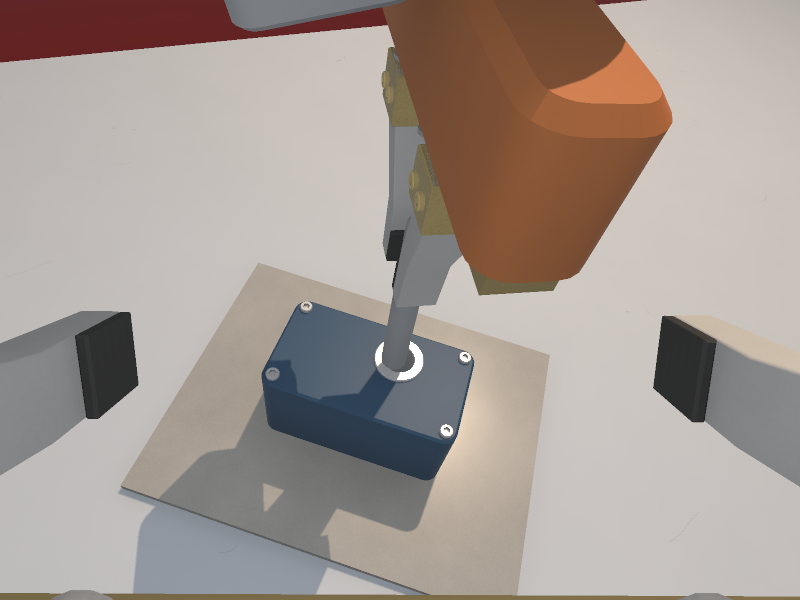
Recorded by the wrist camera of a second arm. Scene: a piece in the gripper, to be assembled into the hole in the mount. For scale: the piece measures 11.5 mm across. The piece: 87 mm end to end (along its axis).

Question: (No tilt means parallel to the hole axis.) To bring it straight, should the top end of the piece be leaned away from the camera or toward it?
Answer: Lean it 2 degrees toward the camera.

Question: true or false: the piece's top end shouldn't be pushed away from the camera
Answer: true

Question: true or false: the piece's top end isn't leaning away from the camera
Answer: false

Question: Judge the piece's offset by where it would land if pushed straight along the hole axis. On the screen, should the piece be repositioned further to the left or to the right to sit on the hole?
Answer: It should be repositioned further to the right.

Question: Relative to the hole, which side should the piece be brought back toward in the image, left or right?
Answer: Right

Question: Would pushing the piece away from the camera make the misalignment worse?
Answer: No

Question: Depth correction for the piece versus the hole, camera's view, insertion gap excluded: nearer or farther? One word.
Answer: farther

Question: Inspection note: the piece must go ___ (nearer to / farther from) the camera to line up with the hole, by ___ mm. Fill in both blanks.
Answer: Farther from, 4.9 mm
